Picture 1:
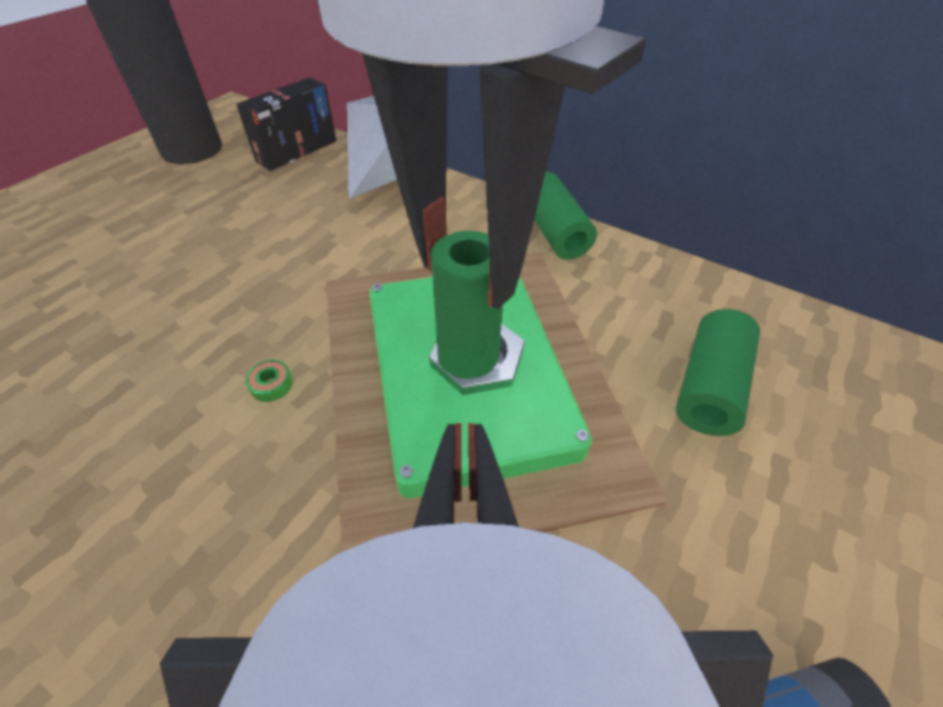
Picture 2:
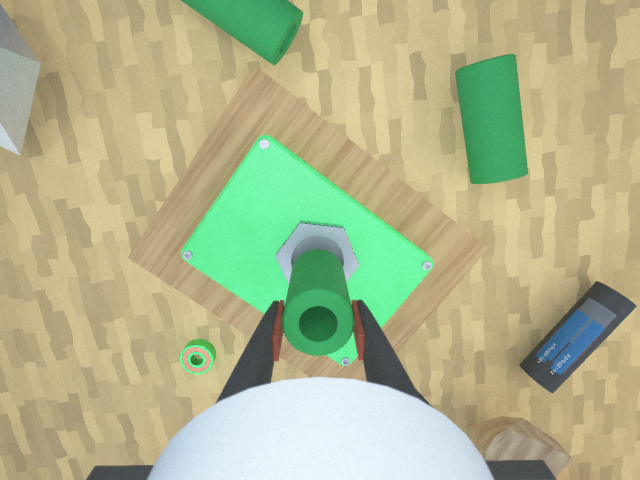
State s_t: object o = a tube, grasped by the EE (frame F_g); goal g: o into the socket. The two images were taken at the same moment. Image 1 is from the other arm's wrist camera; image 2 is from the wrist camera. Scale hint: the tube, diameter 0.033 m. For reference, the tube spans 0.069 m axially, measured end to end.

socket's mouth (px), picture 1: x=477, y=348
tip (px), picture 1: x=468, y=354
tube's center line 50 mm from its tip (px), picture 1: x=468, y=284
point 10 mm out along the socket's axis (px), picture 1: x=477, y=336
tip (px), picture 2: x=317, y=274
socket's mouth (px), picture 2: x=317, y=261
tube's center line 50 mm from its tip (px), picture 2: x=318, y=307
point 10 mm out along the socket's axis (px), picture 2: x=317, y=266
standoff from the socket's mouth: 2.2 mm
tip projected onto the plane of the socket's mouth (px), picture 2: x=317, y=273
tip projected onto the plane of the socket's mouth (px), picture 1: x=468, y=357
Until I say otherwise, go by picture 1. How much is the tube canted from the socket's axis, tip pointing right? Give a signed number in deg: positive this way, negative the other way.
0
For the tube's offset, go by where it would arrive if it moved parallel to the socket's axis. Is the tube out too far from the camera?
No
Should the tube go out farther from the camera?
Yes
